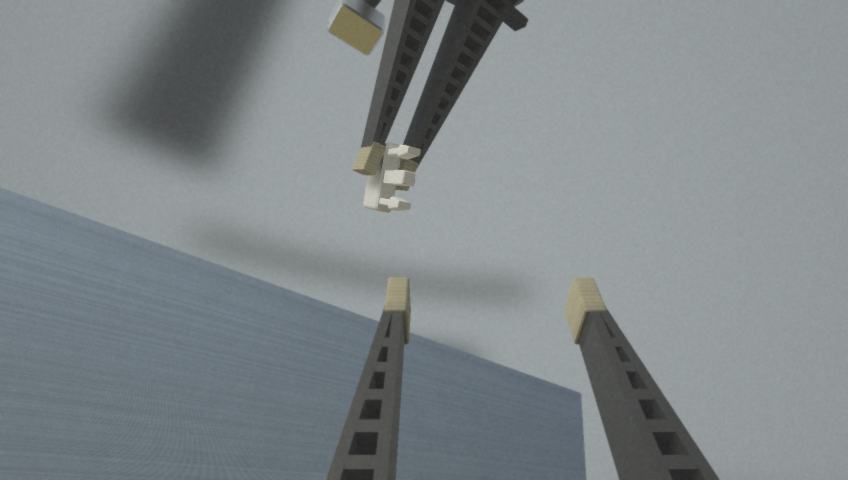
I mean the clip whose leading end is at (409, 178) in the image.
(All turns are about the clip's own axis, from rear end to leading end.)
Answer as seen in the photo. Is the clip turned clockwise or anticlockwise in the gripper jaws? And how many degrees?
12° anticlockwise
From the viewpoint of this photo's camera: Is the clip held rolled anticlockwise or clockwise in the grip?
anticlockwise
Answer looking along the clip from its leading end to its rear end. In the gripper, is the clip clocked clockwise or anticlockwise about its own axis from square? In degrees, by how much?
12° anticlockwise
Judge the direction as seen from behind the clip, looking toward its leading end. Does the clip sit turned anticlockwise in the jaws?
no
